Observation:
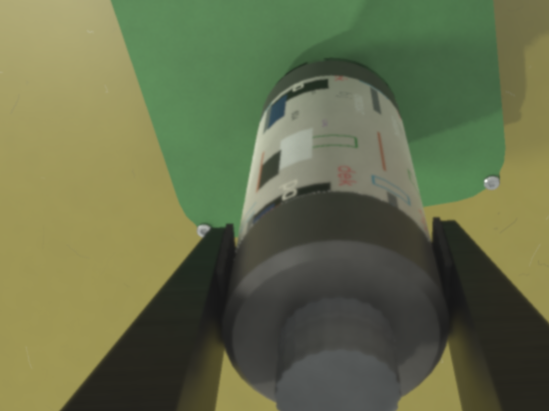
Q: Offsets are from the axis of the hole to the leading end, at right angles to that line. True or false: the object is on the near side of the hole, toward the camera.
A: True
